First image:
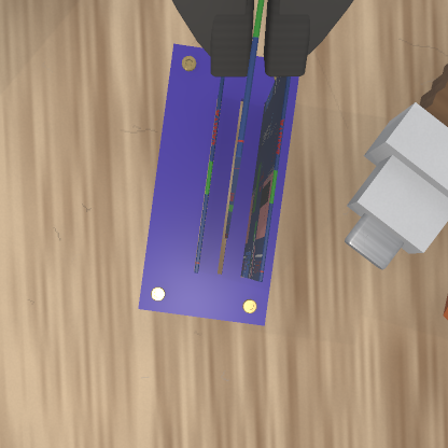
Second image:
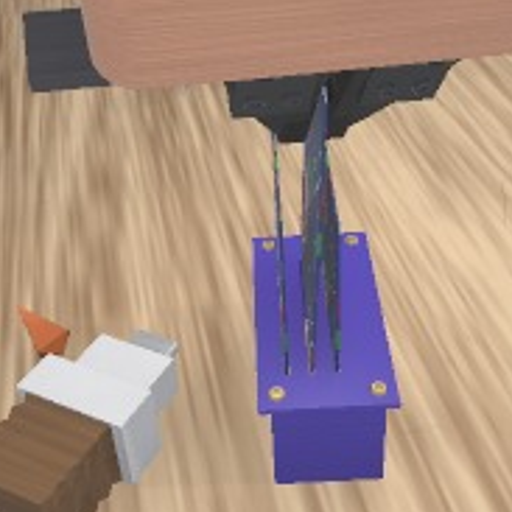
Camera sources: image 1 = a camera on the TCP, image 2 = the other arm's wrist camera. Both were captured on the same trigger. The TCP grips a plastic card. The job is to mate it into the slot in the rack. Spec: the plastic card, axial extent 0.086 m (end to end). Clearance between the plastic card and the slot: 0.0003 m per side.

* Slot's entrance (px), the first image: (231, 186)
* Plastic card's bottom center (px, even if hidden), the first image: (239, 146)
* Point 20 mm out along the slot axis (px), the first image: (235, 177)
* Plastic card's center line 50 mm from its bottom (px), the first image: (250, 76)
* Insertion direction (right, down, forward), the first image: [-0.03, -0.03, 1.00]
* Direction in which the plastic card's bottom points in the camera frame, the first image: [0.00, 0.07, 1.00]
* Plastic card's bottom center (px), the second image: (306, 302)
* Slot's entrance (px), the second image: (306, 312)
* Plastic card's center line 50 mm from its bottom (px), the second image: (312, 165)
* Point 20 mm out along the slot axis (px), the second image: (304, 261)
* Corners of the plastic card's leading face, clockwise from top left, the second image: (300, 244), (303, 244), (313, 368), (310, 368)
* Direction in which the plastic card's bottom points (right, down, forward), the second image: [0.01, 0.74, 0.67]
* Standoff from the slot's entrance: 12.6 mm
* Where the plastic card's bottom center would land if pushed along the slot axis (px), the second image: (307, 333)
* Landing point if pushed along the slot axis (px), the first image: (236, 154)

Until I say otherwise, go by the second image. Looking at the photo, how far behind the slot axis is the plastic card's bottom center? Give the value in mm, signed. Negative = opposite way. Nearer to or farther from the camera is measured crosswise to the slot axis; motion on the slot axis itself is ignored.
-10.1

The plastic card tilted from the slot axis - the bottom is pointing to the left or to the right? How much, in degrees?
Left, 3 degrees

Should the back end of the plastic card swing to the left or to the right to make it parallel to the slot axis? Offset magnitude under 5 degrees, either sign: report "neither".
neither

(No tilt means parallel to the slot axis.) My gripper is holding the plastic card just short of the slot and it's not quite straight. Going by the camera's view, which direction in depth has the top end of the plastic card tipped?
Toward the camera

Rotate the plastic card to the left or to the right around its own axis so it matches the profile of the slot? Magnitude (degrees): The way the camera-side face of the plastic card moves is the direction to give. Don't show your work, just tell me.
Right, 1 degree

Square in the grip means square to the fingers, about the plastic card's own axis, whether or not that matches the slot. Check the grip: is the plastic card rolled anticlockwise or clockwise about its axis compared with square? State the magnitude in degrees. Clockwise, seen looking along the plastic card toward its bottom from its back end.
Clockwise, 9 degrees
